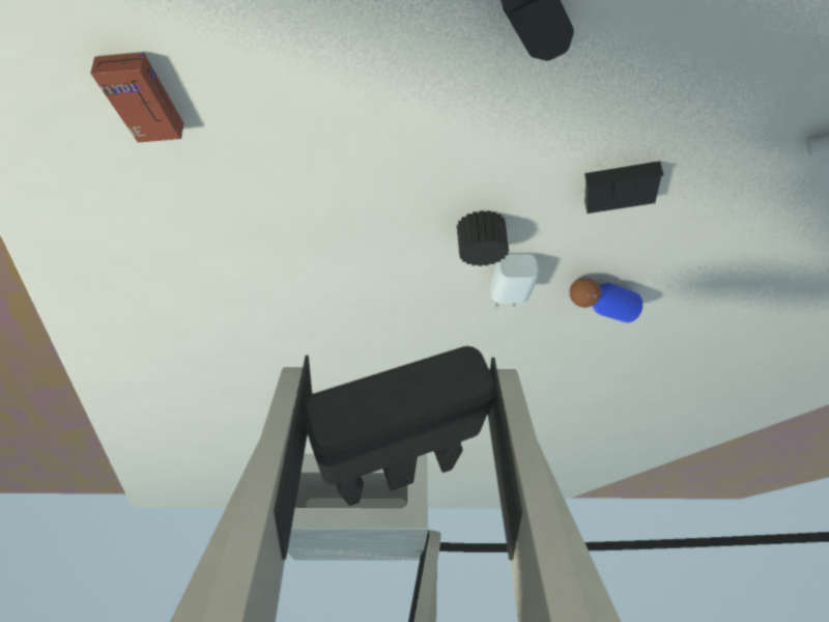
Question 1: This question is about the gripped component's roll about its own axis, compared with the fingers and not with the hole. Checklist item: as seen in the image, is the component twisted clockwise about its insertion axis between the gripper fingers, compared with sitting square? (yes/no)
No
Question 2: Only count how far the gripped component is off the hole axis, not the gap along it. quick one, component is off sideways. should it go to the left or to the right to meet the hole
to the left
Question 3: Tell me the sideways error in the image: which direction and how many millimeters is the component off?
Right, 11.1 mm
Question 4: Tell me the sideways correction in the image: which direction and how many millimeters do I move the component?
Left, 11.1 mm
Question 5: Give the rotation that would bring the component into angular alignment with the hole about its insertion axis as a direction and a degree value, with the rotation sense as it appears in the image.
clockwise 20 deg
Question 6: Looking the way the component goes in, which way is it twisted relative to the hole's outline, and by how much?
Counterclockwise, 20°
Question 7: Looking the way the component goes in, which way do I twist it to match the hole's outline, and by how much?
Clockwise, 20°
